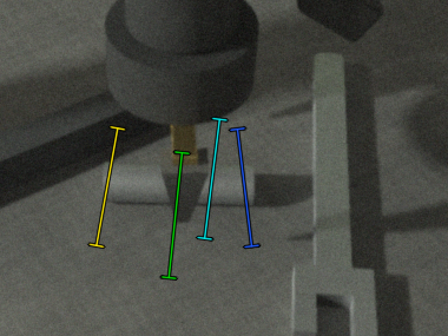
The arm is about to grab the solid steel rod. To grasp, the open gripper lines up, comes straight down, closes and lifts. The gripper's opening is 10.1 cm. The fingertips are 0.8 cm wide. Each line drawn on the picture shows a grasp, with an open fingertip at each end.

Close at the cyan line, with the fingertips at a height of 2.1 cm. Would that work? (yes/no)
no
